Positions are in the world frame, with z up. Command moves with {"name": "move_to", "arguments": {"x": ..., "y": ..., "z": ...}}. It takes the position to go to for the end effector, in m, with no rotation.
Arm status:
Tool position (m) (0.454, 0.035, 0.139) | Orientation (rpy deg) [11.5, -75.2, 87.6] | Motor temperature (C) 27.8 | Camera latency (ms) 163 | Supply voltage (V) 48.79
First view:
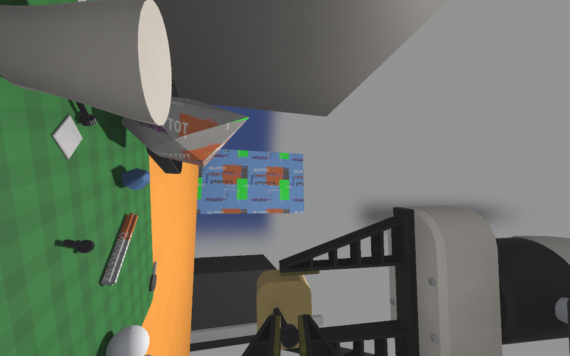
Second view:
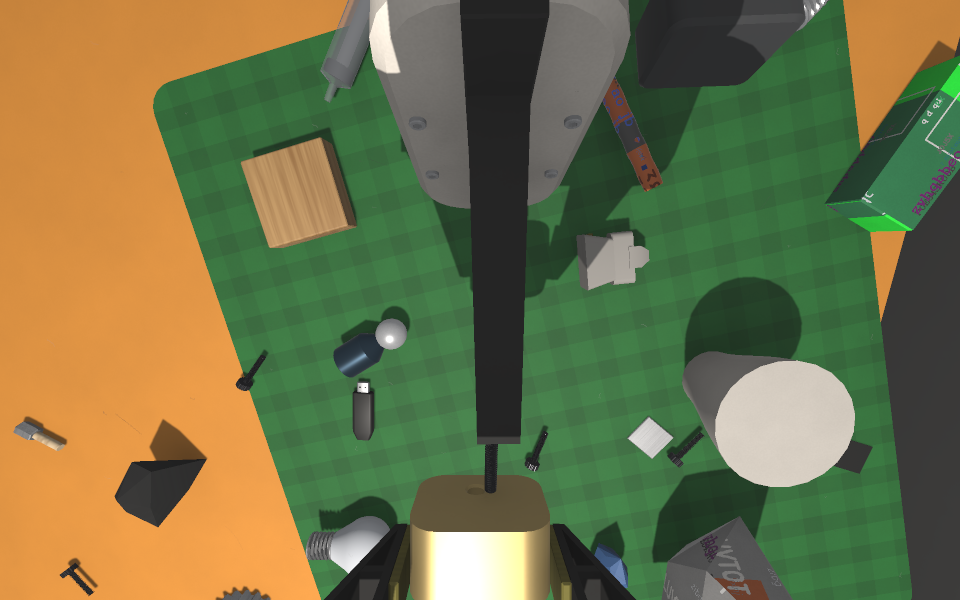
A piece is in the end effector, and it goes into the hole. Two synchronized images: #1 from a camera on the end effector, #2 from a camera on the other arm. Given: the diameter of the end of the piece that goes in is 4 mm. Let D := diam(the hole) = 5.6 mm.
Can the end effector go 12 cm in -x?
{"name": "move_to", "arguments": {"x": 0.334, "y": 0.035, "z": 0.139}}
